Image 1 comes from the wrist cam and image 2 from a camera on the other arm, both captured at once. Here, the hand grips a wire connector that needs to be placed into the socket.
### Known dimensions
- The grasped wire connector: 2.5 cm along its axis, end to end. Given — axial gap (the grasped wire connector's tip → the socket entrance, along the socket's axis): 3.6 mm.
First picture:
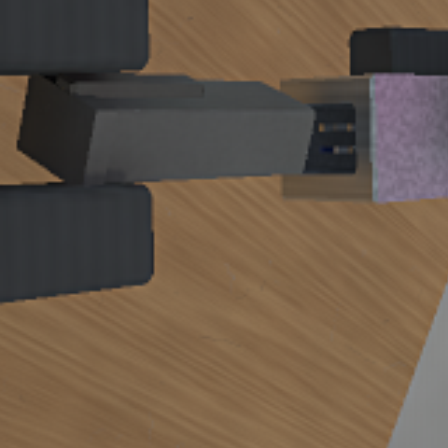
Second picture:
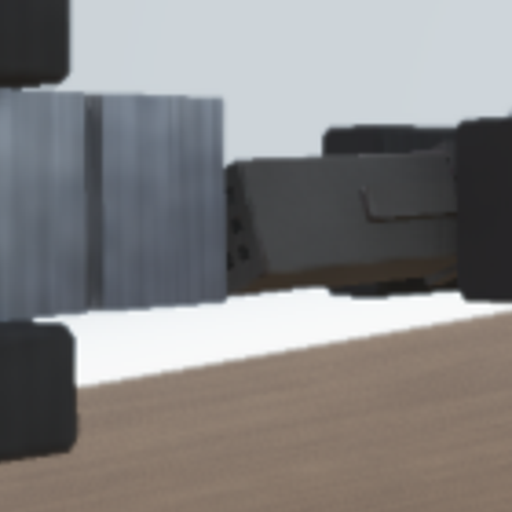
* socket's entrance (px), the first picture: (324, 139)
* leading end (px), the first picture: (281, 127)
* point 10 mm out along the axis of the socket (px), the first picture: (242, 142)
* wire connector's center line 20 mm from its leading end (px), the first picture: (103, 129)
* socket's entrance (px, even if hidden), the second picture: (179, 201)
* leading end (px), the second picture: (228, 229)
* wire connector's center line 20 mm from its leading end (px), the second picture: (414, 215)
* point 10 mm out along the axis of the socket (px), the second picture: (281, 199)
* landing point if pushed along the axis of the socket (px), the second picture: (190, 230)
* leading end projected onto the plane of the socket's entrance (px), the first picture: (310, 126)

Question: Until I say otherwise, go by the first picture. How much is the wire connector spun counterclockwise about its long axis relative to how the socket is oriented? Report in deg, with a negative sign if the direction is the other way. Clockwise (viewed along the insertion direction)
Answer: -20

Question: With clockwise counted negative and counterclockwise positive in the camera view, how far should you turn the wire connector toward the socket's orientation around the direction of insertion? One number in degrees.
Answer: +20°

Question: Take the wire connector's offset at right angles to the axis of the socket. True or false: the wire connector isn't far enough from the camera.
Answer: False

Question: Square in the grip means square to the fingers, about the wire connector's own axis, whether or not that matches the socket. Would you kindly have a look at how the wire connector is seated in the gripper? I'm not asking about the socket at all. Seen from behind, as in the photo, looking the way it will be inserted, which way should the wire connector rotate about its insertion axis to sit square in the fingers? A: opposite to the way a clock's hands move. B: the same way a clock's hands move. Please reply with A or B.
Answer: A
